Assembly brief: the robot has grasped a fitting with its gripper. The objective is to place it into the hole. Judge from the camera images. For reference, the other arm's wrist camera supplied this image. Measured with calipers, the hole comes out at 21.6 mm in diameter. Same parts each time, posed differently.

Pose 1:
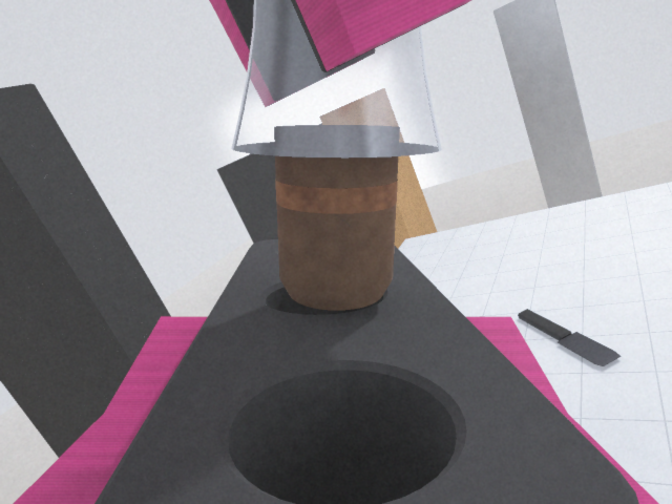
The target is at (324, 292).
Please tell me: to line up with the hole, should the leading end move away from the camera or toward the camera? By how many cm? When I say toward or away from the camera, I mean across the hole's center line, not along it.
away, 0.58 cm

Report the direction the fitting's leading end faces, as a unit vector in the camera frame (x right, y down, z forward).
[0.00, 0.95, 0.31]

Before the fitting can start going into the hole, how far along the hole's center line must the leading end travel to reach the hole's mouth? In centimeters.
0.22 cm

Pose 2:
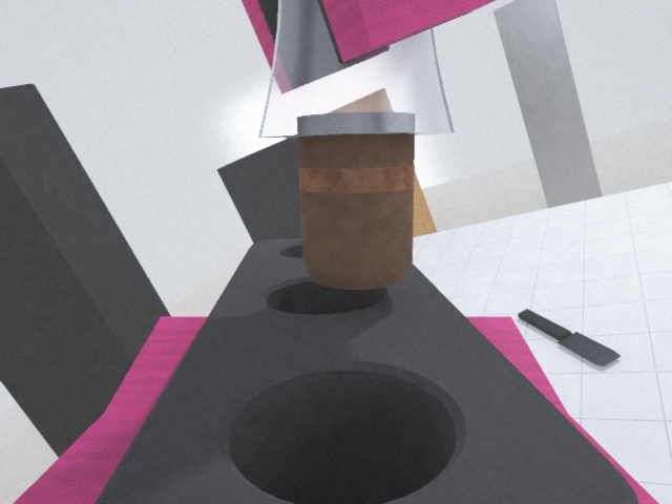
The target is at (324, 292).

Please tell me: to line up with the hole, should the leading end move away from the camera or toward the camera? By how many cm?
away, 0.29 cm

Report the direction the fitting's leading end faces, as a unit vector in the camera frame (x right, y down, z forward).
[0.02, 0.97, 0.23]

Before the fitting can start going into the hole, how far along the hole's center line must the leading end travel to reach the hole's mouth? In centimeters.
0.39 cm

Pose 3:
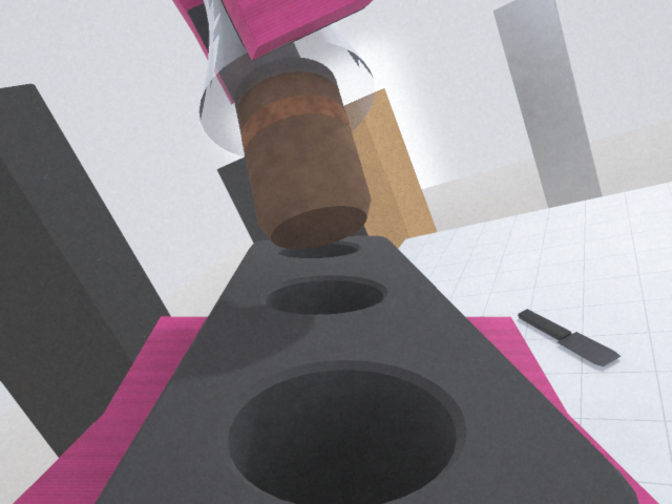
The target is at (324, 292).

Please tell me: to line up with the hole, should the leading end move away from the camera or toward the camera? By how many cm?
away, 0.67 cm

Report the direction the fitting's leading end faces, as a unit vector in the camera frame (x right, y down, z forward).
[0.23, 0.92, -0.32]

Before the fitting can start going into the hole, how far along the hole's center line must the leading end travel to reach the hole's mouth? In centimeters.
1.28 cm

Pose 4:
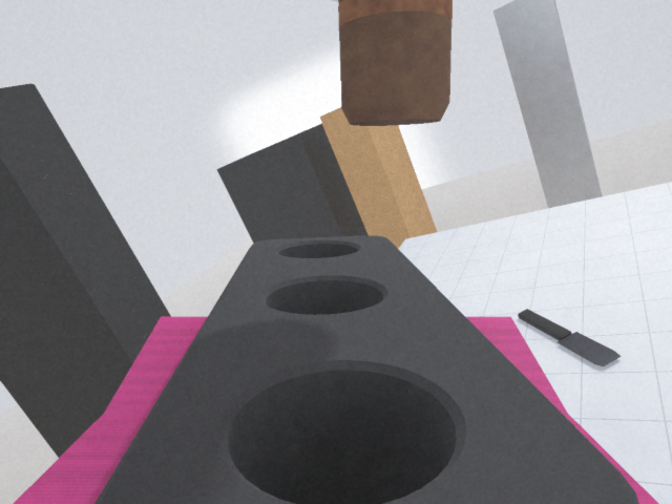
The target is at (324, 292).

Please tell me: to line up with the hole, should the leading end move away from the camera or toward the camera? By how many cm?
toward, 0.46 cm

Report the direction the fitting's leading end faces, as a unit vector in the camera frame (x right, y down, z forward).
[0.03, 0.98, 0.21]

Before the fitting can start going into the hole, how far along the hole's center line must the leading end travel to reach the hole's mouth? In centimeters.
2.98 cm

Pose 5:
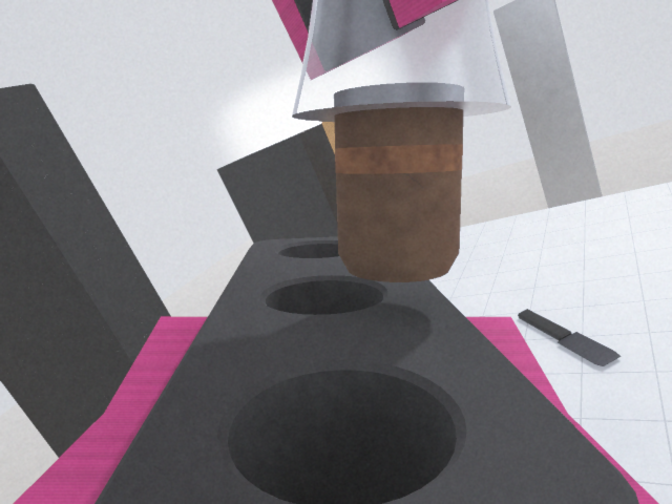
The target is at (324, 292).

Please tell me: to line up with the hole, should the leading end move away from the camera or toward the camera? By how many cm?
away, 0.86 cm

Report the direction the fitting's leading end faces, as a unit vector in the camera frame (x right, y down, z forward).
[0.03, 0.98, 0.21]

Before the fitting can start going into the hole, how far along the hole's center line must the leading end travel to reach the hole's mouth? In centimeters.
0.65 cm
